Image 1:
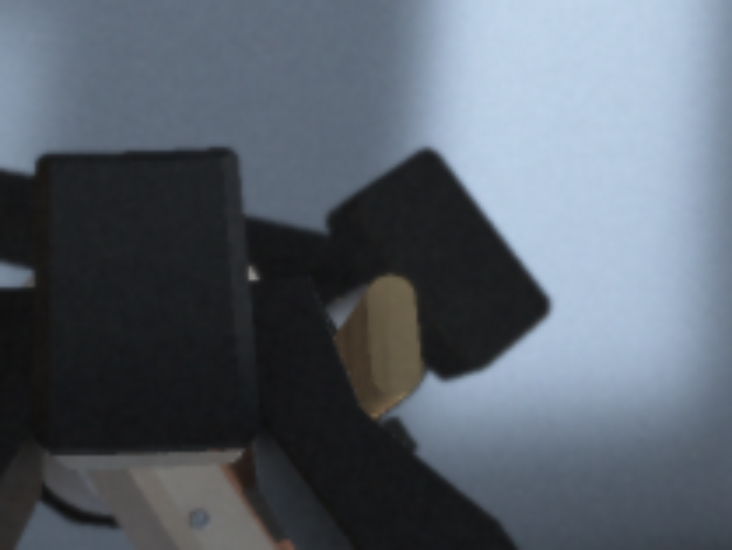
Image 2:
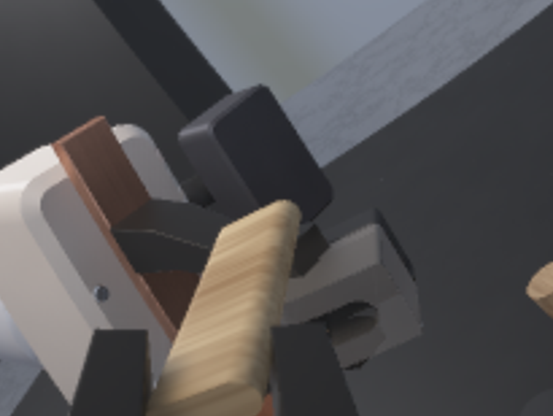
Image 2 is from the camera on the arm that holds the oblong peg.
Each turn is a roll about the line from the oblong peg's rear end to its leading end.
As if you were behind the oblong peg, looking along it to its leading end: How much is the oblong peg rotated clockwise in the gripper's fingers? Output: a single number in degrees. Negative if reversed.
-30

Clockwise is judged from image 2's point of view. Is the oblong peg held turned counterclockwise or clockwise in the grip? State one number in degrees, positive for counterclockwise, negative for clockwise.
30

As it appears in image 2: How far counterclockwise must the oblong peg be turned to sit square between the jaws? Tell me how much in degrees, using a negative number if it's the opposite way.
-30
